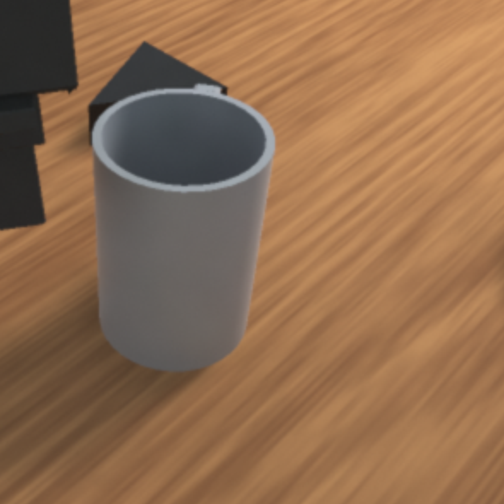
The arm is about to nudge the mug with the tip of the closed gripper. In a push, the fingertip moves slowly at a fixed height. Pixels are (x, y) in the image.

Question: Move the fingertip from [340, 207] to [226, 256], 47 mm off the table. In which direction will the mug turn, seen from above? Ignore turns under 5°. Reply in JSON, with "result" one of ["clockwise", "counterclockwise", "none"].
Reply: {"result": "clockwise"}
